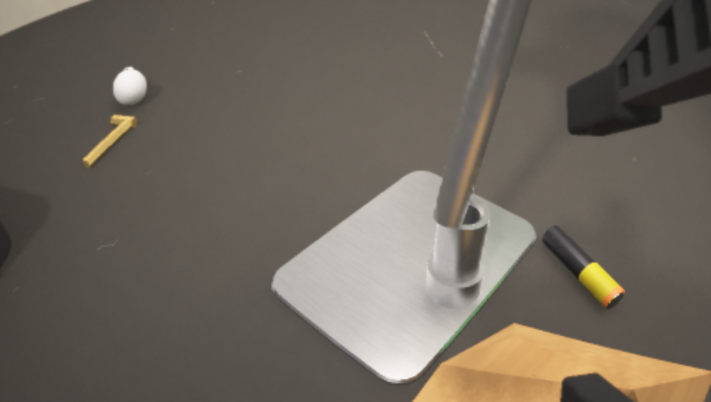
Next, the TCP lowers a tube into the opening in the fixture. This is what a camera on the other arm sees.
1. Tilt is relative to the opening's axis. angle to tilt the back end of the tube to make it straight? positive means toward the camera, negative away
+3°

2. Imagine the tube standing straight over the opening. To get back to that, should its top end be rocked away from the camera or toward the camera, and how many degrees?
Toward the camera, 3 degrees.

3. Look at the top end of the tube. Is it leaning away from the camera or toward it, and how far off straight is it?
Away from the camera, 3 degrees

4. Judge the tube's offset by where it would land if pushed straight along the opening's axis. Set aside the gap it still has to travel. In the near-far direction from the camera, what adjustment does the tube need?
Move it farther from the camera.

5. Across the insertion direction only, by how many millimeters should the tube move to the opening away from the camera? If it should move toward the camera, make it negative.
+6 mm

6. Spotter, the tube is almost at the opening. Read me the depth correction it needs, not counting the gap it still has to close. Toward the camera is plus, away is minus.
-6 mm

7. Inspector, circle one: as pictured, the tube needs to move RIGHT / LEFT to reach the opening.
Right

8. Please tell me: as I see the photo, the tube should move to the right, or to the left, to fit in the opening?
To the right

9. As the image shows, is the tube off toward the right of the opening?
No

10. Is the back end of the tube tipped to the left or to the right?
right
